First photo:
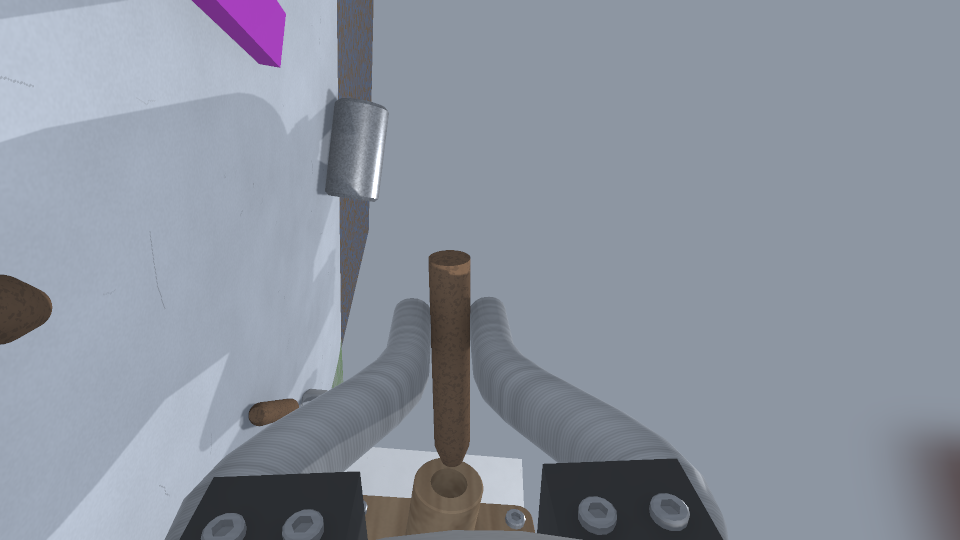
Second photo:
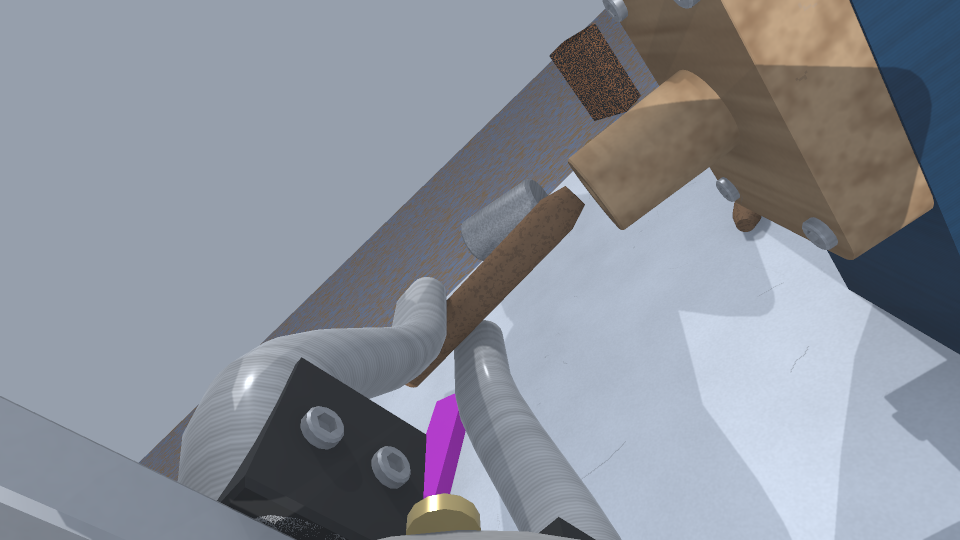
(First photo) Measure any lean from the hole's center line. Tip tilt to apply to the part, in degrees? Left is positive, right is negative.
+9.0°
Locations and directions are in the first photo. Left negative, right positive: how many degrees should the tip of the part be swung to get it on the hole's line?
-9.0°
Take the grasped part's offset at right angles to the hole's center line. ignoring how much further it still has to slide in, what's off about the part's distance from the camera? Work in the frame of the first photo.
it's too far
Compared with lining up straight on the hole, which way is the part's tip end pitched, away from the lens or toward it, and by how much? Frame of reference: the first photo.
Away from the lens, 1.6°
